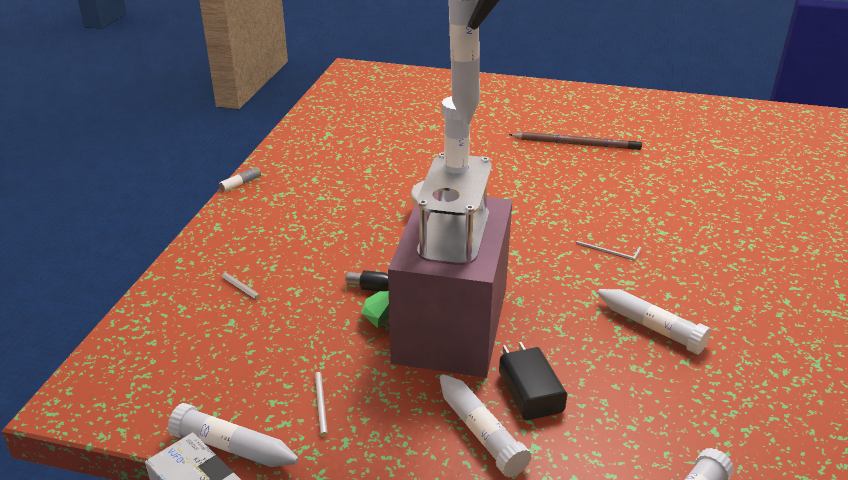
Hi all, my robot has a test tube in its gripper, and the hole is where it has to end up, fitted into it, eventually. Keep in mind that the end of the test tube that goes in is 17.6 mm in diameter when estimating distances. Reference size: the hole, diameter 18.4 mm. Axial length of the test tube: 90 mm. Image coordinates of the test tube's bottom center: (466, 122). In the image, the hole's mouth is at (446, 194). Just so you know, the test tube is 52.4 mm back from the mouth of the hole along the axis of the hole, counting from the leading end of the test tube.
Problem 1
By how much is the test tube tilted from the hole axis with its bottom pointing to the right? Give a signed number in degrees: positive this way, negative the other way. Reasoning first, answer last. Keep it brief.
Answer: Bottom at (466, 122)
50 mm back along its center line: (464, 47)
If it were straight, that would be at (469, 48)
The difference has a component of 4.5 px to the left
At about 1.65 px/mm, that's 4.5 / 1.65 = 2.7 mm
Its tail end leans asin(2.7 / 50) = 3° that way, so its bottom points to the right
So: +3

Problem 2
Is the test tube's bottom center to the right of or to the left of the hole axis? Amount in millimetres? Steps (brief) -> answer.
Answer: Bottom at (466, 122), hole at (446, 194)
Gap along the axis ≈ 52.4 mm
Pushed straight in, it lands at (464, 193)
Its miss has a component of 18.1 px to the right
Scale that way ≈ 1.48 px/mm
Offset = 18.1 / 1.48 = 12.2 mm
So: right, 12.2 mm
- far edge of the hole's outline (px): (446, 188)
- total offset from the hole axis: 12.5 mm
